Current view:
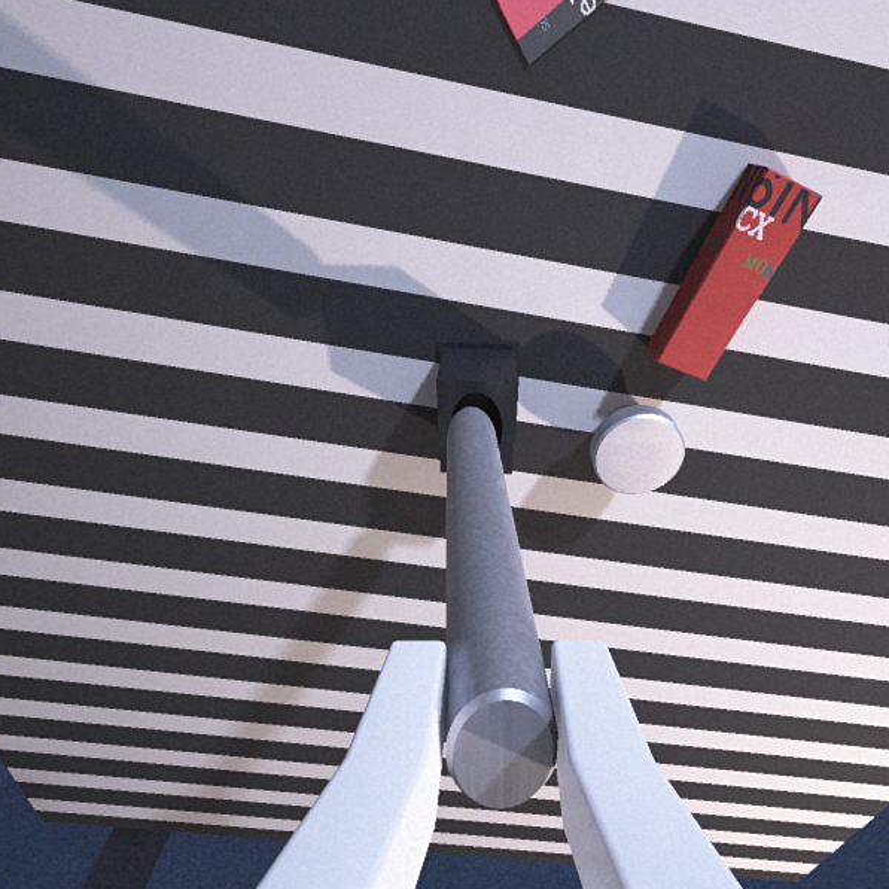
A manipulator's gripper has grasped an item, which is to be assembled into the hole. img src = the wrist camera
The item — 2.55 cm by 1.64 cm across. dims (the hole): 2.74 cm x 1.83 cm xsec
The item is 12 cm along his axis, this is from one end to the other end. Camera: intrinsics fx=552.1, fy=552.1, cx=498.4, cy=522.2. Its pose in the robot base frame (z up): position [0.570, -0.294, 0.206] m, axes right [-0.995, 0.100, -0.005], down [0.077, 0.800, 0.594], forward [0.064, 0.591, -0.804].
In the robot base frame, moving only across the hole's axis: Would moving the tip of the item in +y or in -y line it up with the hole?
+y
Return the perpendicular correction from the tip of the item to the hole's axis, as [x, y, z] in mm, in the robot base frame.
[-1.0, 1.3, 0.0]
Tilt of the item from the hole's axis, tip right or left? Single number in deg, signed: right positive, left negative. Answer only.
-4
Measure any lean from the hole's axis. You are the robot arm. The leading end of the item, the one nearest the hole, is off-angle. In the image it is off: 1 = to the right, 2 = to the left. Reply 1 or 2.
2
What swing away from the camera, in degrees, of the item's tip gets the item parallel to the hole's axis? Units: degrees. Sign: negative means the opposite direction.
-7
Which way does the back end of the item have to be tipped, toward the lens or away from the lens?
Away from the lens
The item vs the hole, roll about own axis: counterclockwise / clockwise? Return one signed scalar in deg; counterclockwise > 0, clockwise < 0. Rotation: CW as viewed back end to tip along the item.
2
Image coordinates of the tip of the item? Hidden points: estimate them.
[471, 443]
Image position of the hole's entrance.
[476, 429]
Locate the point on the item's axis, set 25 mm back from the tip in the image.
[474, 475]
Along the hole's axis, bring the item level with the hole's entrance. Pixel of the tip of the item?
[473, 426]
